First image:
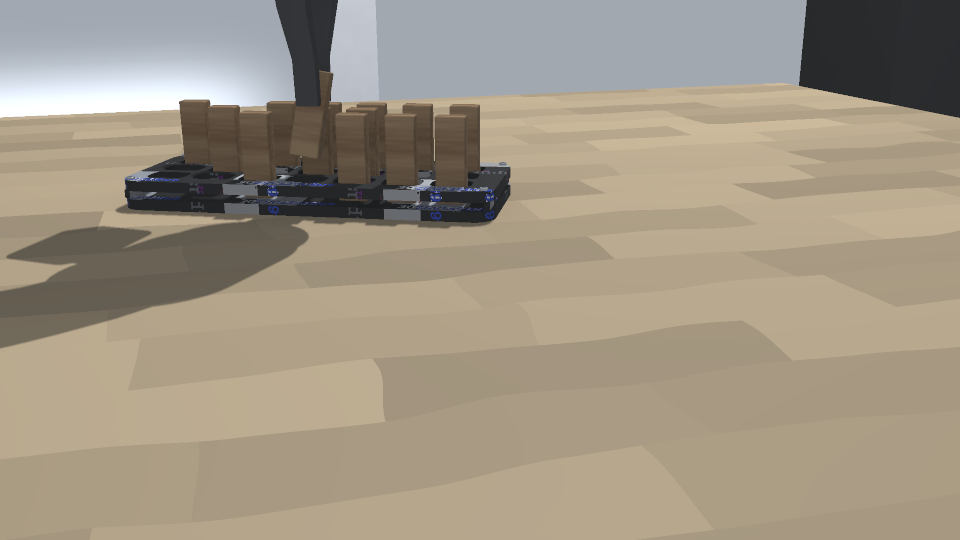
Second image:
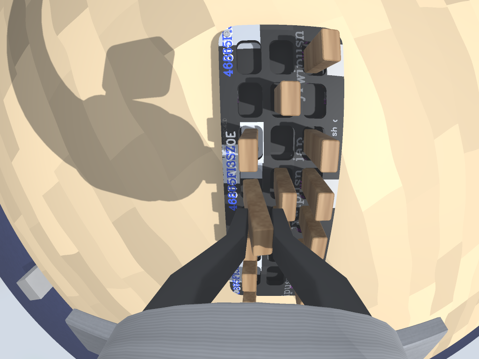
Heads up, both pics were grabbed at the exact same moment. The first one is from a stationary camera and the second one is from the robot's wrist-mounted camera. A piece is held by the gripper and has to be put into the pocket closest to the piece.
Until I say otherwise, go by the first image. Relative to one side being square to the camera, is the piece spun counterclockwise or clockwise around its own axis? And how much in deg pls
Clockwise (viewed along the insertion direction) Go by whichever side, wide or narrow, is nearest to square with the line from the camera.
Clockwise, 18°
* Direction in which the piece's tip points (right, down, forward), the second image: [-0.08, -0.46, 0.89]
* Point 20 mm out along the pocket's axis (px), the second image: [249, 195]
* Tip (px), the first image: [305, 156]
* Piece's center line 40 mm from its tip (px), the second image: [260, 233]
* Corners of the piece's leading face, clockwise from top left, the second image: [243, 179], [257, 179], [257, 200], [244, 201]
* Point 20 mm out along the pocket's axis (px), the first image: [304, 143]
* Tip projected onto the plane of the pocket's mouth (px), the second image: [251, 183]

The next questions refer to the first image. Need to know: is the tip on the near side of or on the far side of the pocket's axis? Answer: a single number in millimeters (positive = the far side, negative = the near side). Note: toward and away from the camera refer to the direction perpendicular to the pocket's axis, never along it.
0.0
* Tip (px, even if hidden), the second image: [250, 190]

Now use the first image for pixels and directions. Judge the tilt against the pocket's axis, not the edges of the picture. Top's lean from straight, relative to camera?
6° away from the camera.
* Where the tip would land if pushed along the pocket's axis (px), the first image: [306, 179]
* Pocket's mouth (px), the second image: [251, 183]
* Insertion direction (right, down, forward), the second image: [0.09, -0.32, 0.94]

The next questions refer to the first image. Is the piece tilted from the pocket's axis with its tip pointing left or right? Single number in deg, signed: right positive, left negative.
-11
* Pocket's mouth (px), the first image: [306, 179]

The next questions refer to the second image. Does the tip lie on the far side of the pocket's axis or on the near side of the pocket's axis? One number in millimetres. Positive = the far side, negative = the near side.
-0.1
